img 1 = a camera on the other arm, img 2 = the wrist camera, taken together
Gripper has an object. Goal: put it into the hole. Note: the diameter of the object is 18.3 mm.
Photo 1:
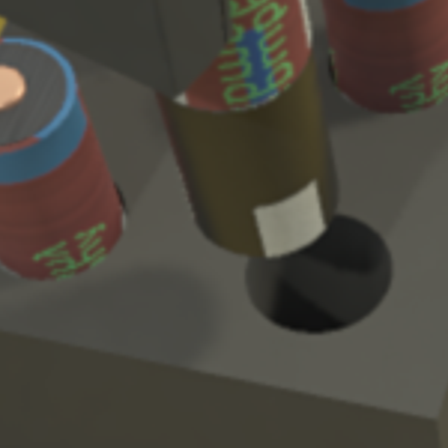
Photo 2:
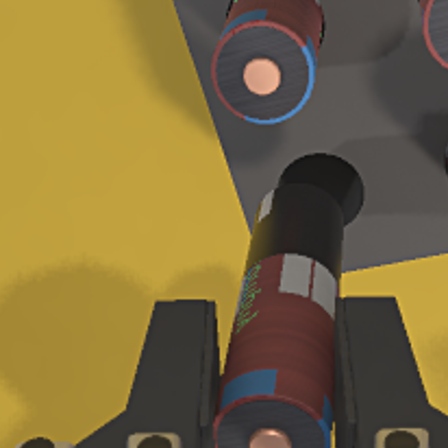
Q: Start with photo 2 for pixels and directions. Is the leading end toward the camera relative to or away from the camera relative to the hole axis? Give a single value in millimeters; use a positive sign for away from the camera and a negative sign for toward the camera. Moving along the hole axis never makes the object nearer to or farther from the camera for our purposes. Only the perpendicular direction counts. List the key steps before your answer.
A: Photo 2: leading end at (299, 222), hole at (320, 194)
Photo 1: leading end at (265, 198), hole at (319, 272)
Let g be the gap along the axis, d the offset away from photo 2's camera, and s the offset to the right in photo 2
s ≈ -3.7 mm
In photo 2 it looks 6.1 mm out along the axis: 0.47 g + 0.88 d + 0.02 s = 6.1
In photo 1 it looks 10.1 mm out along the axis: 0.59 g - 0.59 d + 0.54 s = 10.1
Solving: g = 17.9 mm, d = -2.6 mm
So: -2.6
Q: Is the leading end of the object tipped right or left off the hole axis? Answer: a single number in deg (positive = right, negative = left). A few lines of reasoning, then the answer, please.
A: Leading end at (299, 222)
50 mm back along its center line: (278, 378)
If it were straight, that would be at (278, 378)
The difference has a component of 0.0 px left
At about 6.15 px/mm, that's 0.0 / 6.15 = 0.0 mm
Its rear end leans asin(0.0 / 50) = 0° that way
So: 0
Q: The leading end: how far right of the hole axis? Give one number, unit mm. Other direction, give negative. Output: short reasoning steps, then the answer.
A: Leading end at (299, 222), hole at (320, 194)
Gap along the axis ≈ 17.8 mm
Pushed straight in, it lands at (305, 182)
Its miss has a component of 16.7 px left
Scale that way ≈ 4.5 px/mm
Offset = 16.7 / 4.5 = 3.7 mm
So: -3.7
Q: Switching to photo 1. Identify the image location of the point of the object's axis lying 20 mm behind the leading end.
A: (238, 88)
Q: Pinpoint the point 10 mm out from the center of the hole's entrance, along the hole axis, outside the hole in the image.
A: (308, 225)
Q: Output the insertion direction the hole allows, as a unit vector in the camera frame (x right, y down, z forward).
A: [0.02, 0.47, 0.88]
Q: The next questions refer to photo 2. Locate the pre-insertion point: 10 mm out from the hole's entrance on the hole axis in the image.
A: (318, 216)
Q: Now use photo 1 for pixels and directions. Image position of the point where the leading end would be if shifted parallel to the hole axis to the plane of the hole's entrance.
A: (286, 282)
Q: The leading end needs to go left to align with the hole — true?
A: No
